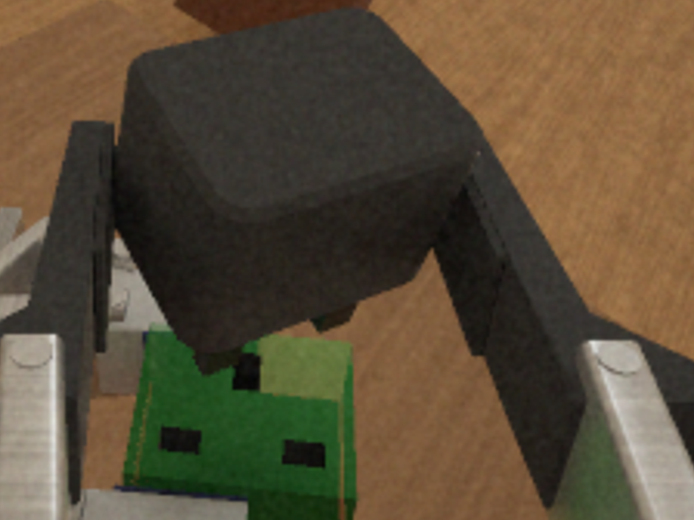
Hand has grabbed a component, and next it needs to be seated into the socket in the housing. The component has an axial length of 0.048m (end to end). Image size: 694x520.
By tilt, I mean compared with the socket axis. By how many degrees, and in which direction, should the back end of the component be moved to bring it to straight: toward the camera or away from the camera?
8°, away from the camera
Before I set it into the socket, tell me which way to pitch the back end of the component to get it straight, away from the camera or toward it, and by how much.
Away from the camera by 8°
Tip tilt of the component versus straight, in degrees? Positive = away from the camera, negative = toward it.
+8°
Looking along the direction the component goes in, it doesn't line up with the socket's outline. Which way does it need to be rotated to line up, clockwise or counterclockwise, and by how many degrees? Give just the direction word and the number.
clockwise 34
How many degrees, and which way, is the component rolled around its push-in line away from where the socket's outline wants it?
34° counterclockwise.
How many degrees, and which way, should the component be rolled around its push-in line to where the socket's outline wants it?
34° clockwise.
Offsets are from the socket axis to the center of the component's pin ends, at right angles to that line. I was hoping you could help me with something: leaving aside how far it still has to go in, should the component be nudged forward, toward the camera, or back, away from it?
forward
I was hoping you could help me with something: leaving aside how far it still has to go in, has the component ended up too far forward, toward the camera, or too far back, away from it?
back
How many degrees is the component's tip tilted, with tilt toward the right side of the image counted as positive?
-8°
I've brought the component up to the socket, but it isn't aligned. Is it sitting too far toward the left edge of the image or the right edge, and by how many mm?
The left edge, 1.6 mm
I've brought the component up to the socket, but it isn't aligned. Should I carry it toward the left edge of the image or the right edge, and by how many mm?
The right edge, 1.6 mm
